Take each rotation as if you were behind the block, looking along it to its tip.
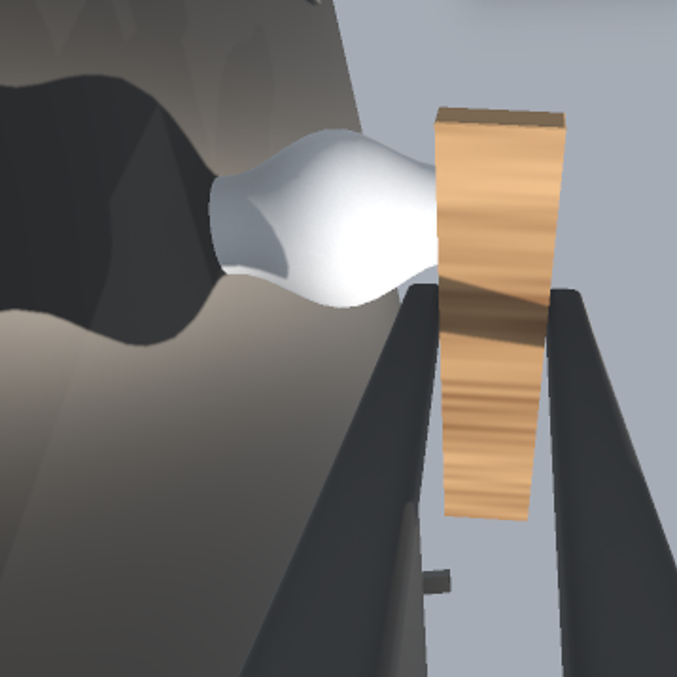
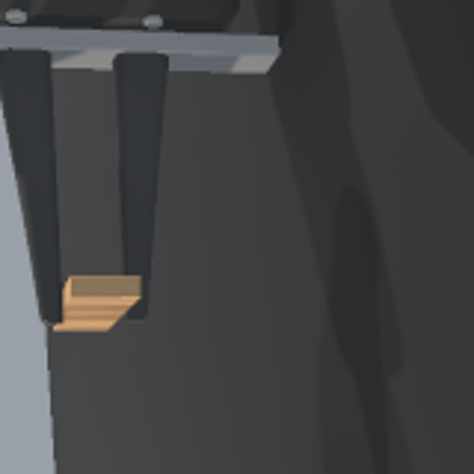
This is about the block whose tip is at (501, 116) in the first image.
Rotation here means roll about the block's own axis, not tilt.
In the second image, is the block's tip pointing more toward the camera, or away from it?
toward
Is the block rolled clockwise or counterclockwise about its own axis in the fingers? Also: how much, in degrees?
counterclockwise, 1.7°
